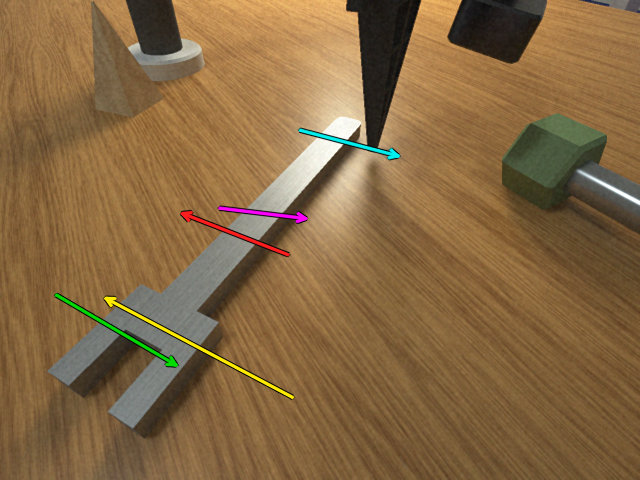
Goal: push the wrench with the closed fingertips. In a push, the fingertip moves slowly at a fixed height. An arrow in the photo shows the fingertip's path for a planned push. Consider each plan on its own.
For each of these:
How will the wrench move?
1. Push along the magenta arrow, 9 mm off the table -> It slides, and turns clockwise by about 10° (seen from above).
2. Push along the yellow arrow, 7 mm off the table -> It slides, and turns clockwise by about 25° (seen from above).
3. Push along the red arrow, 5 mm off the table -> It slides, and turns clockwise by about 25° (seen from above).
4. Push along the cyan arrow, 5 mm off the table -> It slides, and turns clockwise by about 20° (seen from above).
